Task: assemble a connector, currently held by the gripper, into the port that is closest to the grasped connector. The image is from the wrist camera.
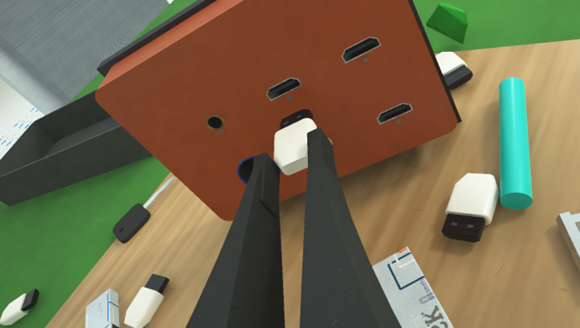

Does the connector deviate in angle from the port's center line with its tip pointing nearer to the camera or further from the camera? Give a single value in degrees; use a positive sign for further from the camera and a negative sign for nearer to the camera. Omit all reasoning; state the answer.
0
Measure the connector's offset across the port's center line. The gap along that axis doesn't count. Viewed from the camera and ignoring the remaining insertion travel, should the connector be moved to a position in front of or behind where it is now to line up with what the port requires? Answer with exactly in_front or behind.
in_front
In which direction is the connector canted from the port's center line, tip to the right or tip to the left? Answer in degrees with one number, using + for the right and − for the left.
-1
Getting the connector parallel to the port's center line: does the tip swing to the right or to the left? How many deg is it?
Right, 1 degree
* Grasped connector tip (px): (295, 117)
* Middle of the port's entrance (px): (282, 88)
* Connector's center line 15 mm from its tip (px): (295, 140)
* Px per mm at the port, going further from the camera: 2.1
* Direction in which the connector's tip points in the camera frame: [-0.01, -0.66, 0.75]
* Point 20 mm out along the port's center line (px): (281, 117)
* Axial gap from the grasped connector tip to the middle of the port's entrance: 7 mm
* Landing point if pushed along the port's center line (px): (295, 107)
